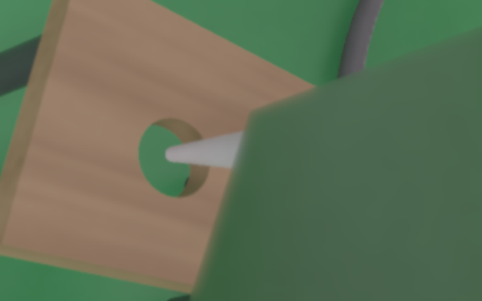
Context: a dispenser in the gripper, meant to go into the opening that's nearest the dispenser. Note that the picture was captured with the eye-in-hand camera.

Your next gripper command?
Swing the dispenser's tail end 9° toward the top of the picture and 6° to the far side, pivoting on its tip. Shift the dispenser 1.4 mm to the far side. Then push it straight in.
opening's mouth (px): [175, 157]
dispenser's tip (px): [172, 154]
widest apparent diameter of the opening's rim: 82 px
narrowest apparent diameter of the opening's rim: 69 px
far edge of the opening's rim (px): [207, 147]
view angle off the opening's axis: 40°
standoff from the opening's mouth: 1.4 mm
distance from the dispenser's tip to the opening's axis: 1.5 mm
